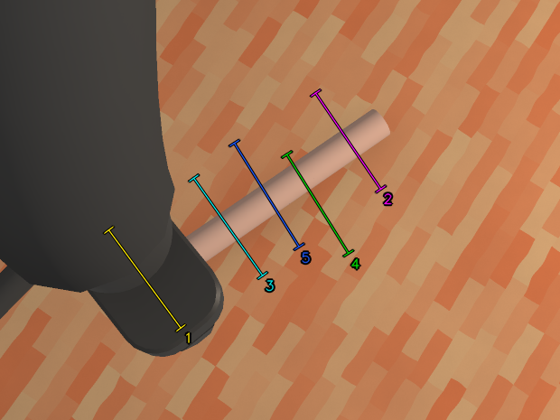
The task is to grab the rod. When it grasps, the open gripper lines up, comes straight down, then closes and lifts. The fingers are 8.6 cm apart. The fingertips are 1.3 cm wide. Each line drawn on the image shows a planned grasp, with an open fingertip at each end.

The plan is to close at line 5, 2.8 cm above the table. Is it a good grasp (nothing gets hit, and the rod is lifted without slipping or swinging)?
No
